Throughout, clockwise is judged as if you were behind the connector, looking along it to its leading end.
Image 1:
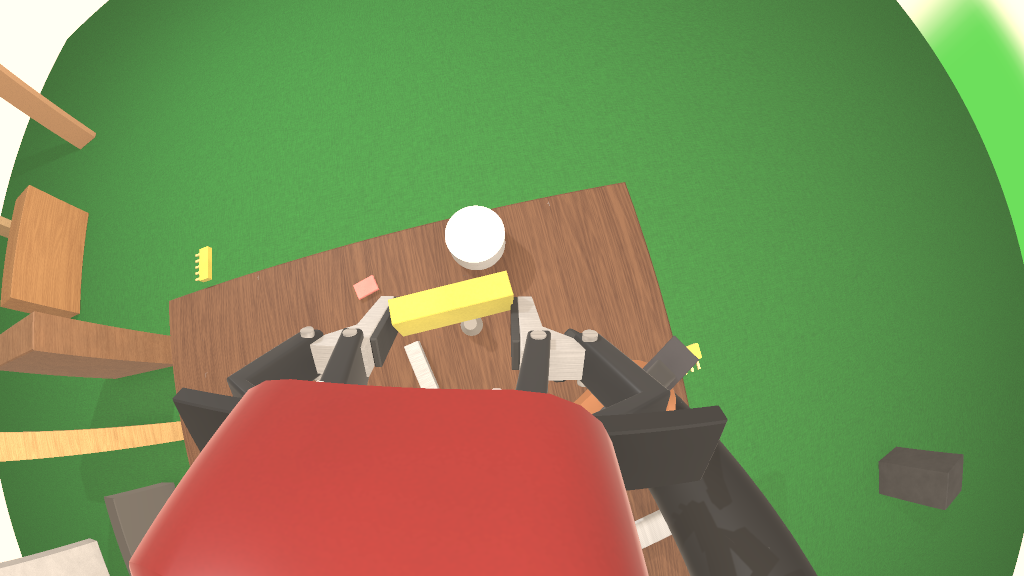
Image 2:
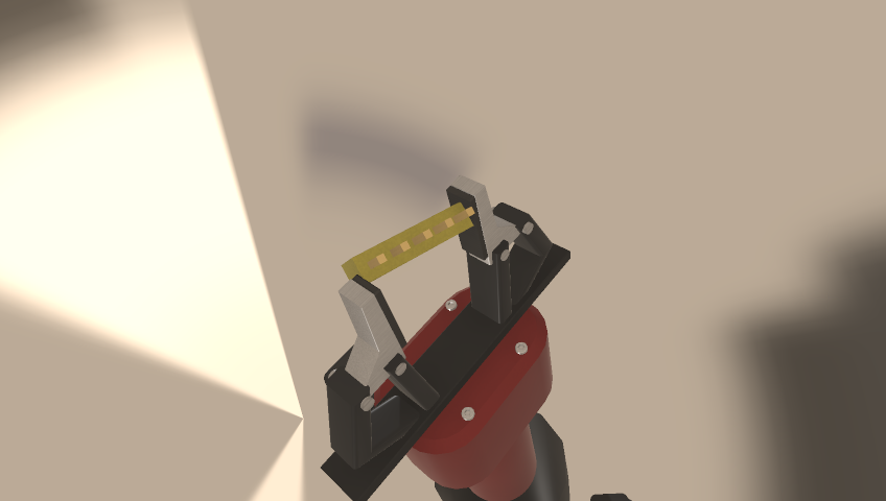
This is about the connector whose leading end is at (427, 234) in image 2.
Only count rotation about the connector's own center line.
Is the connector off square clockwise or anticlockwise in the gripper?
anticlockwise
